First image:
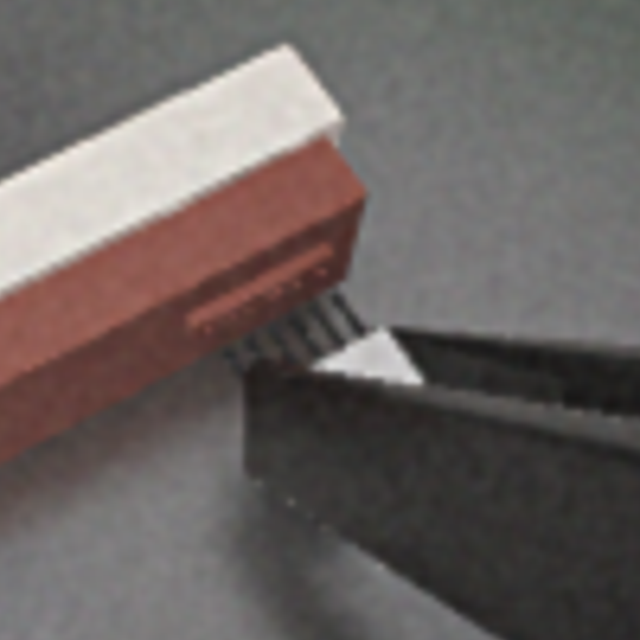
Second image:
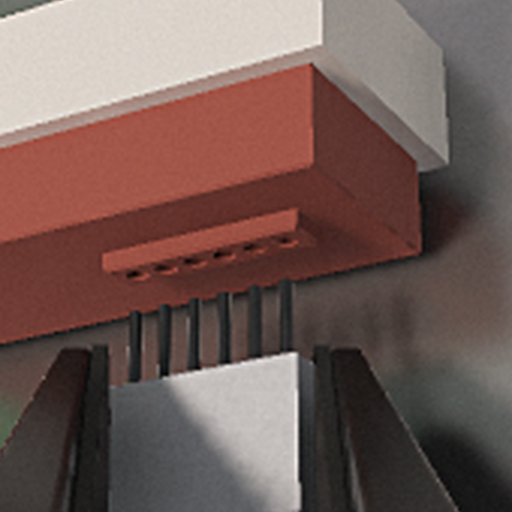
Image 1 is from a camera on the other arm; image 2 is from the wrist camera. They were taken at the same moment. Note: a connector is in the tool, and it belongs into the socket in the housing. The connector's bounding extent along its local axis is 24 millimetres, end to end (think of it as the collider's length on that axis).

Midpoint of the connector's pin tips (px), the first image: x=280, y=322
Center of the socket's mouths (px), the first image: x=264, y=298
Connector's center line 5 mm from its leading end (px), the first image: x=300, y=351
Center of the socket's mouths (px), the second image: x=209, y=259
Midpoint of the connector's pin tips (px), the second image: x=209, y=297
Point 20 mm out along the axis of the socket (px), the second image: x=209, y=447
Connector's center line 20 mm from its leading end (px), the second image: x=208, y=489
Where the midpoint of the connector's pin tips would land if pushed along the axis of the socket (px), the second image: x=209, y=258
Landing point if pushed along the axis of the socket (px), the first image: x=264, y=298

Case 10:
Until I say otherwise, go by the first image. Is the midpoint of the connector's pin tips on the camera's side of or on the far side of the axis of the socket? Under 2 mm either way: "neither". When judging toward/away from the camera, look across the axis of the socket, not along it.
neither

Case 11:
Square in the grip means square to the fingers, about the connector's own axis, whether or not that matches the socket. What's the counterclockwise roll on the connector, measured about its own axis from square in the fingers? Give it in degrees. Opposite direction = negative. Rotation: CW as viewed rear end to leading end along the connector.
30
